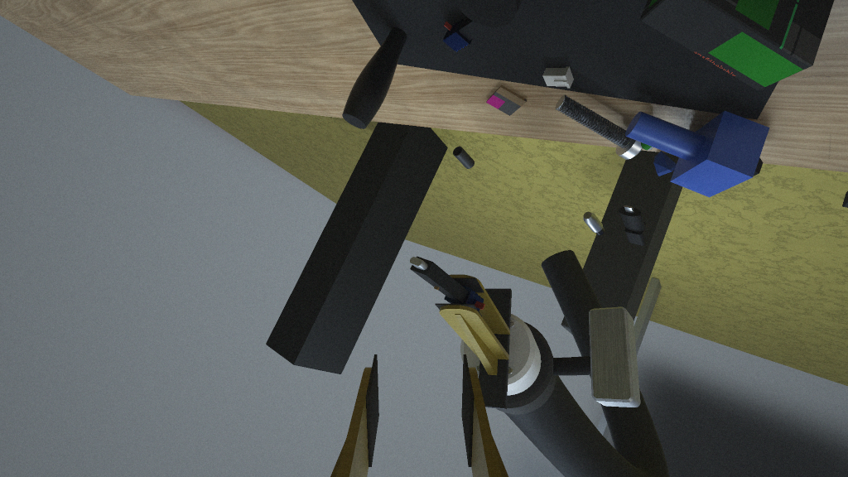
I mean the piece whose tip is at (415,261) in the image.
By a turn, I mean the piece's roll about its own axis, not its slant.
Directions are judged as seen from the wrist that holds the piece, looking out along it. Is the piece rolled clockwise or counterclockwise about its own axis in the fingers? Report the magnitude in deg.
Counterclockwise, 23 deg
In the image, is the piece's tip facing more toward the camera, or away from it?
Toward
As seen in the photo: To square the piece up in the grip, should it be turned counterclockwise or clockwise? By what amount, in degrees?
Counterclockwise, 23 deg
